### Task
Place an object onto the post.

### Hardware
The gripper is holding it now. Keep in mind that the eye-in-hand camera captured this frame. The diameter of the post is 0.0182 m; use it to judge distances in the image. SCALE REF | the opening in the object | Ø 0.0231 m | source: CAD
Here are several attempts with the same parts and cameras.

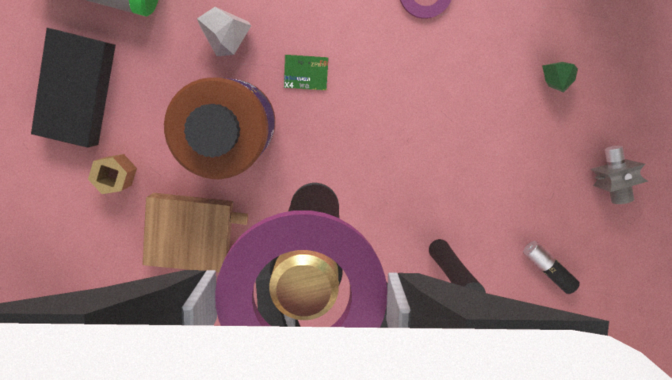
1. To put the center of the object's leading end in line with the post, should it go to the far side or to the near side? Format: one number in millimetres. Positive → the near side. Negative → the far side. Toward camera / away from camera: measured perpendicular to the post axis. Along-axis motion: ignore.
-4
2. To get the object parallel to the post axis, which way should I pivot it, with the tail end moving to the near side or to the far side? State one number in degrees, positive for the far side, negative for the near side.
1
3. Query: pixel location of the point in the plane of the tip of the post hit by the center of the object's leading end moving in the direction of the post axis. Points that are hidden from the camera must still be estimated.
x=304, y=276
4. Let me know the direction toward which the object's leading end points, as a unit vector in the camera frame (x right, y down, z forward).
[-0.07, -0.18, 0.98]
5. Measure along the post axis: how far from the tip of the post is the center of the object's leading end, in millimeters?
10 mm

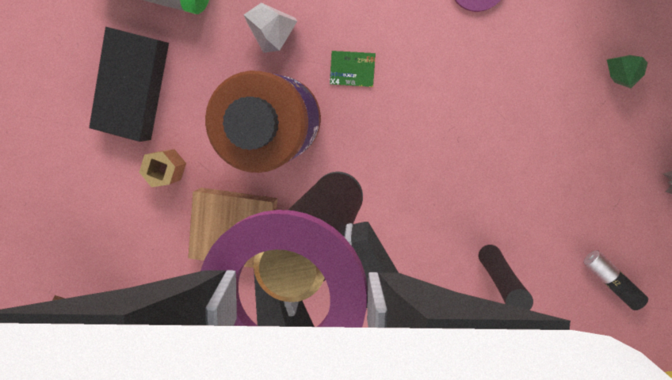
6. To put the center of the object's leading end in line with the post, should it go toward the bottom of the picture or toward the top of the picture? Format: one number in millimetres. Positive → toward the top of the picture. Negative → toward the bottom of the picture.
4
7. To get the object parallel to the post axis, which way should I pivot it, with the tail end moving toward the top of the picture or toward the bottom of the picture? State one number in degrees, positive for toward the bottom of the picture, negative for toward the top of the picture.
0
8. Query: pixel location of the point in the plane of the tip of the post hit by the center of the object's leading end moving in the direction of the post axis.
x=287, y=286
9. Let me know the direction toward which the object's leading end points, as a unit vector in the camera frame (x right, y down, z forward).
[0.13, -0.17, 0.98]
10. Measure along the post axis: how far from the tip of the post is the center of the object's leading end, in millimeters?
3 mm

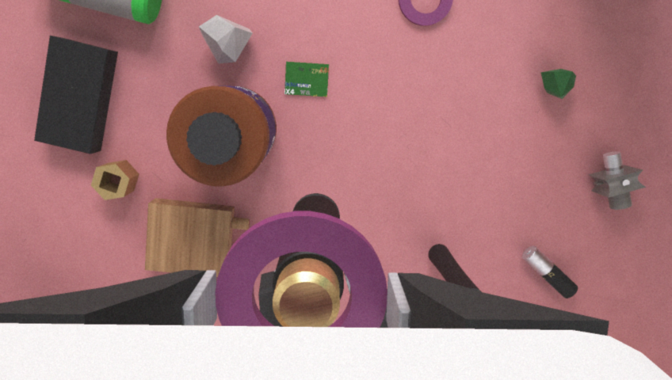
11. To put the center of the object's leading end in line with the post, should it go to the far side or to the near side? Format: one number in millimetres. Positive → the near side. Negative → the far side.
-10
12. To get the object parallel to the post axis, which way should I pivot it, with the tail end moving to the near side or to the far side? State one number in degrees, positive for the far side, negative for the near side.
-2
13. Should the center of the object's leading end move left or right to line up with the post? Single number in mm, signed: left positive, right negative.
-1
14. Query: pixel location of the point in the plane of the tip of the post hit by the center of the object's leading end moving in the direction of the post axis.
x=304, y=272
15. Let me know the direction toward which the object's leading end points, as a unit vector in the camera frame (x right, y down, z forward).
[-0.05, -0.24, 0.97]
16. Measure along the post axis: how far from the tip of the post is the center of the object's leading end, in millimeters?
12 mm

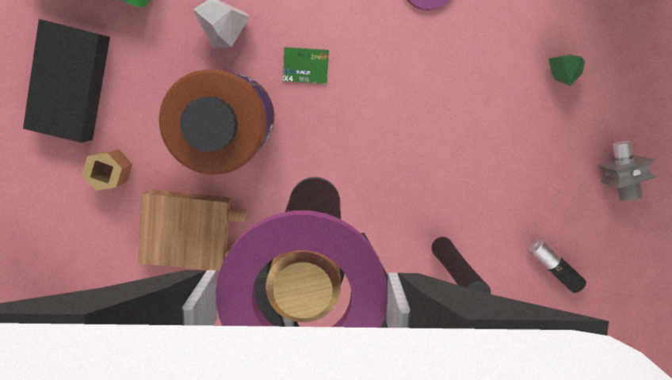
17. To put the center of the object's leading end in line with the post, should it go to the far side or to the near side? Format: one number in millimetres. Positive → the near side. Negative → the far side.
0
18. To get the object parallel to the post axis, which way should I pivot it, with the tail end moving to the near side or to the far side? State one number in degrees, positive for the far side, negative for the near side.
0
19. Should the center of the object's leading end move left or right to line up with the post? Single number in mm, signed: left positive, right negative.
0
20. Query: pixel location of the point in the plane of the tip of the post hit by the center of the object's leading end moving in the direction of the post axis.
x=302, y=290
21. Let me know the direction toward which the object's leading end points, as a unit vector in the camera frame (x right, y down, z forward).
[-0.01, -0.19, 0.98]
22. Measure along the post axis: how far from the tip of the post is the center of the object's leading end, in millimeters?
0 mm
